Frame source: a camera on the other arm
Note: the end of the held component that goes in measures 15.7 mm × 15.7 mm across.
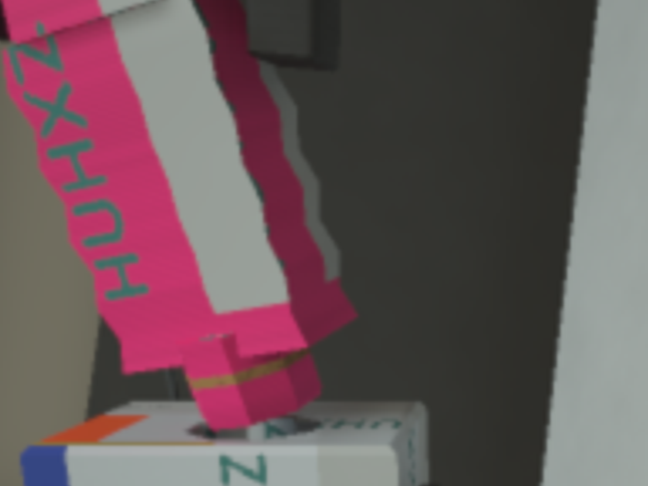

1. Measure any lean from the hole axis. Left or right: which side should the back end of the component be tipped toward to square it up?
Right
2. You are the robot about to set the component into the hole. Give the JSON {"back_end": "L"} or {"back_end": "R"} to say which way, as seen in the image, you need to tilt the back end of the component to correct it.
{"back_end": "R"}
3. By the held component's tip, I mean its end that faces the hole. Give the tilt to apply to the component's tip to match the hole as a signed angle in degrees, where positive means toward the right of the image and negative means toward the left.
-14°
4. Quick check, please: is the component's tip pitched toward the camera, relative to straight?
No
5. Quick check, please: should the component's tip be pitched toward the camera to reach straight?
Yes
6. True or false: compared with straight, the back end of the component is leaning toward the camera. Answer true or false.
true
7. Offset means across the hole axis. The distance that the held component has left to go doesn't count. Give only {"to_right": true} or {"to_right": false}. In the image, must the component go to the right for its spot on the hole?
{"to_right": false}
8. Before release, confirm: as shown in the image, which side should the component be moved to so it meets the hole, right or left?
Left
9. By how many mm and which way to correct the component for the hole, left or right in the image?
1.4 mm left
